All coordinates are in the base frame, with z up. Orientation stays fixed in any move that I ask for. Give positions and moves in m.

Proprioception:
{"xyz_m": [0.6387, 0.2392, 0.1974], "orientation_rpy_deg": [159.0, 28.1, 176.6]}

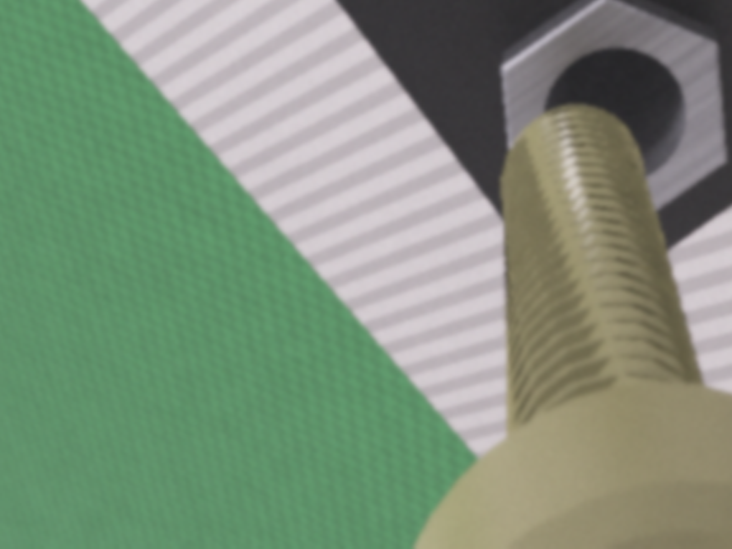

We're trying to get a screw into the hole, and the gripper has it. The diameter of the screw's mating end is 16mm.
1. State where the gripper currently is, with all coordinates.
[0.6387, 0.2392, 0.1974]
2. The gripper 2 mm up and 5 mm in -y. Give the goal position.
[0.6387, 0.2342, 0.1994]
